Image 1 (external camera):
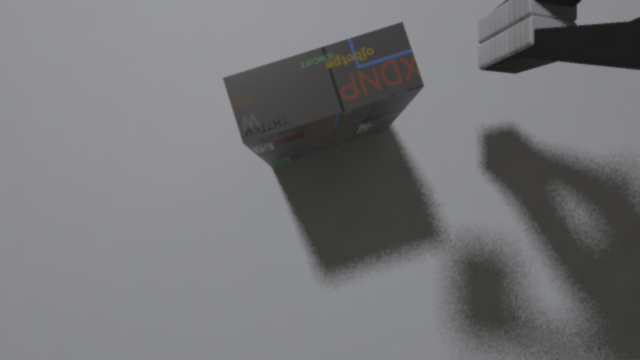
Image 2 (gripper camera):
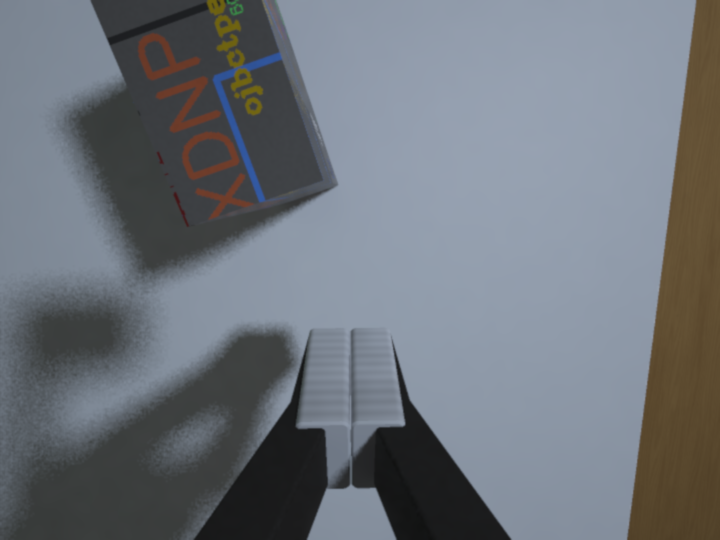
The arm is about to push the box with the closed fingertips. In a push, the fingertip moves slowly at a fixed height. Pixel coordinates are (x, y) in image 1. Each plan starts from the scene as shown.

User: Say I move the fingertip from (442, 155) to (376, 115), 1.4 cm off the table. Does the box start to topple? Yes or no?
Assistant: No

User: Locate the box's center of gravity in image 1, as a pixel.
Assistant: (322, 110)

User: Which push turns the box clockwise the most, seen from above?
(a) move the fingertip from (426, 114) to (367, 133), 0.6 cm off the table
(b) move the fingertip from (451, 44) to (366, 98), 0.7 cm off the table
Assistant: (a)
